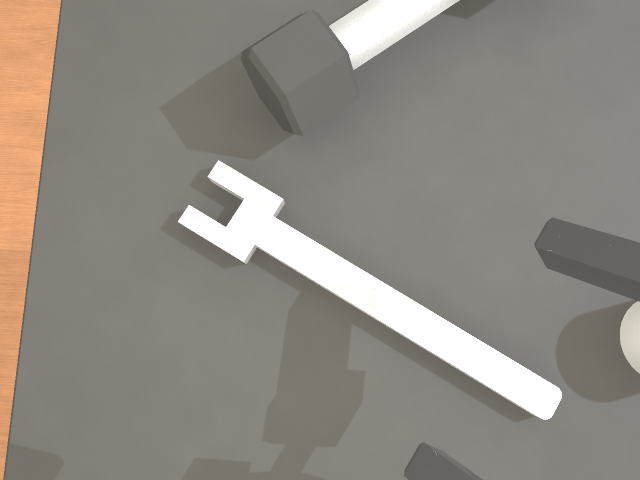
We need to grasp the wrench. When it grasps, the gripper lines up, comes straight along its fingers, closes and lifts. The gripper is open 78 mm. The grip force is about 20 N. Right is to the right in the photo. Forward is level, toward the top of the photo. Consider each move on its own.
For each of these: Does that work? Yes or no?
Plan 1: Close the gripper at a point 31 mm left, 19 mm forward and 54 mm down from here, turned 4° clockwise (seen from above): No
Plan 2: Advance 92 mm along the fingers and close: Yes
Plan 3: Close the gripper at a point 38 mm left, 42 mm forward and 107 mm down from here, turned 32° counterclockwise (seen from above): No
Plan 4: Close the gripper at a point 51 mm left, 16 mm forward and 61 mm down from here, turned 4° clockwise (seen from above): Yes
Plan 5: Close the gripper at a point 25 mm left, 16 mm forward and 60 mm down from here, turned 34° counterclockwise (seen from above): No
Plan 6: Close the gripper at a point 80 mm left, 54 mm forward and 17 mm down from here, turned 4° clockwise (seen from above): No
